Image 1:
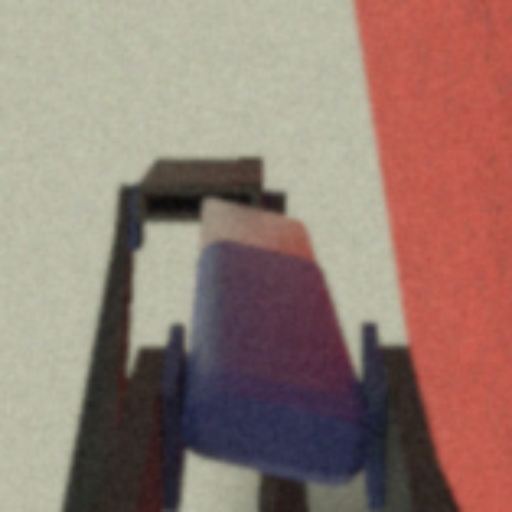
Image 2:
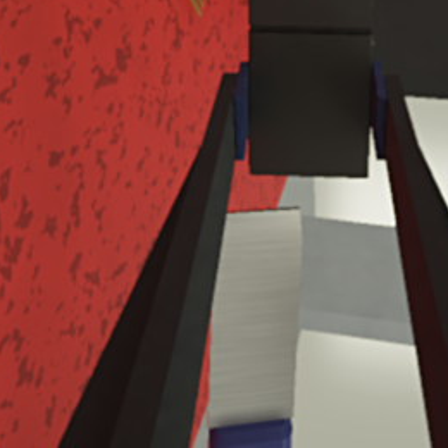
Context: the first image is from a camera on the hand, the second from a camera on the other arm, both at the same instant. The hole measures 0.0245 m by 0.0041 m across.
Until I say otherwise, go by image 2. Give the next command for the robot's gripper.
Tilt the grasped piece's tail end 2° right, pivoting on its leading end. Turn it 14° counterclockwise, as seen from its tail end. Shift the grasped piece 12.8 mm right and 1.4 mm closer to the camera. Then slide it straight in.

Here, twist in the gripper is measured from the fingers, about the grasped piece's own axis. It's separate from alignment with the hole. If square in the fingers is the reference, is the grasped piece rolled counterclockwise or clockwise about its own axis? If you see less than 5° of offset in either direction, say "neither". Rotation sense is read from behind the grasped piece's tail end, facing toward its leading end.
Clockwise
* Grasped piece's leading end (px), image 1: [253, 211]
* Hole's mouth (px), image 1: [199, 203]
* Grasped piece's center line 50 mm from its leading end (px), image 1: [258, 263]
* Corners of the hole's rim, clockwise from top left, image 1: [146, 195], [251, 194], [251, 212], [146, 212]
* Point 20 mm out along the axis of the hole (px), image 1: [193, 218]
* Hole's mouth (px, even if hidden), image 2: [309, 168]
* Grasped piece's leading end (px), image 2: [259, 210]
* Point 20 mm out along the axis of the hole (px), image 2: [308, 241]
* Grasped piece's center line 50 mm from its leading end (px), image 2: [252, 387]
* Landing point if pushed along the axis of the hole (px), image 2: [259, 166]
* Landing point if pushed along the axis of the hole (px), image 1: [253, 202]

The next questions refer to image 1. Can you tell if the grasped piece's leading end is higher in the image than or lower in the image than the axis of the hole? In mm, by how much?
Higher, 0.3 mm

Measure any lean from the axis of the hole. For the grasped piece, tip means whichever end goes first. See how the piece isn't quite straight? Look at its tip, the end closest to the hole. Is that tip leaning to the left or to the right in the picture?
Left

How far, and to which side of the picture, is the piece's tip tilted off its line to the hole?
2° to the left

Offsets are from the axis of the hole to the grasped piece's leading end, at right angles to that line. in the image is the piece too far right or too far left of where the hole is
too far right
